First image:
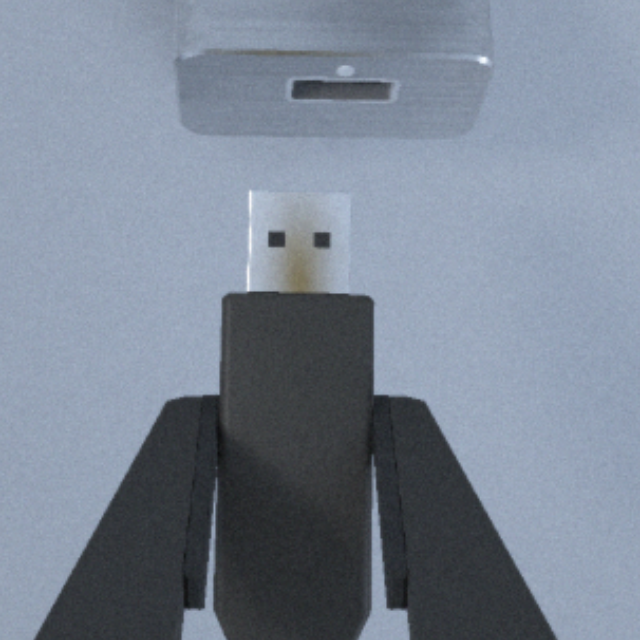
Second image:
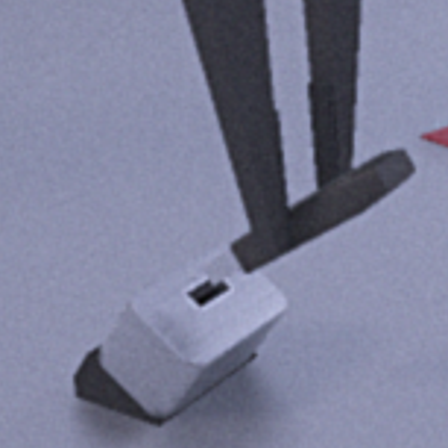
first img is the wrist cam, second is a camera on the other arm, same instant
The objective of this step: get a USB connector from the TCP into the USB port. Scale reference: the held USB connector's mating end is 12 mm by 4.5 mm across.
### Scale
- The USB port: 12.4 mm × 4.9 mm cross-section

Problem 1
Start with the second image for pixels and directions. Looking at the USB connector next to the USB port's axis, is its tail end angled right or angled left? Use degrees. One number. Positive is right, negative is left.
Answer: 19
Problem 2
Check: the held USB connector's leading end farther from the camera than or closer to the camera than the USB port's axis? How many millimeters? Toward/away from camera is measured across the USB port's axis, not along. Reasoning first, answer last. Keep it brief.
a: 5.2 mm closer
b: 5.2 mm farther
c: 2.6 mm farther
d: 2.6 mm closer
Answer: The second image: tip at (222, 265), USB port at (208, 291)
The first image: tip at (300, 191), USB port at (342, 90)
Let g be the gap along the axis, d the offset away from the second image's camera, and s the offset to the right in the second image
s ≈ -0.6 mm
In the second image it looks 6.3 mm out along the axis: 0.74 g + 0.67 d = 6.3
In the first image it looks -5.2 mm across the axis (right is positive): 0.98 d + 0.21 s = -5.2
Solving: g = 13.2 mm, d = -5.2 mm
Answer: a
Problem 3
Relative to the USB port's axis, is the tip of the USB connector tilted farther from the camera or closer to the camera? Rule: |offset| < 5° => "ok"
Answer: Farther
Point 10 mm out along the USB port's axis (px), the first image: (343, 164)
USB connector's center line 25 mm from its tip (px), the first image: (296, 408)
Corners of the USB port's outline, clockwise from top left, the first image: (292, 79), (394, 81), (390, 100), (291, 98)
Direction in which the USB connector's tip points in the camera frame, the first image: [0.02, -0.99, 0.16]
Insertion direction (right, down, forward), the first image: [0.00, -0.88, 0.48]
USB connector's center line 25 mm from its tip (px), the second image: (299, 222)
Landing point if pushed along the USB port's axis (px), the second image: (198, 302)
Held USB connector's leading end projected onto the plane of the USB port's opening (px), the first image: (300, 93)
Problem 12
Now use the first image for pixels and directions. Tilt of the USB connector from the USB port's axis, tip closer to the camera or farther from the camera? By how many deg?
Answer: 20° closer
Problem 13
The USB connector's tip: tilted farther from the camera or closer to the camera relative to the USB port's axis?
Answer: Closer
